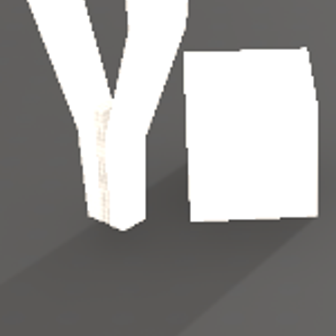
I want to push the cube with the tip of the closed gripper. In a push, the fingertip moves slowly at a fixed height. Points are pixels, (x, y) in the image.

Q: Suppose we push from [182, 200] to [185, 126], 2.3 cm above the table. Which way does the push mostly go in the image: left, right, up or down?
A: up

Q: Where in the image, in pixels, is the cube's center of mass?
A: [249, 133]

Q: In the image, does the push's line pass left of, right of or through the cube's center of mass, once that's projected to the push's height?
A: Left of it

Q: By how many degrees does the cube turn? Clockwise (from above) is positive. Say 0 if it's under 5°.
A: 35
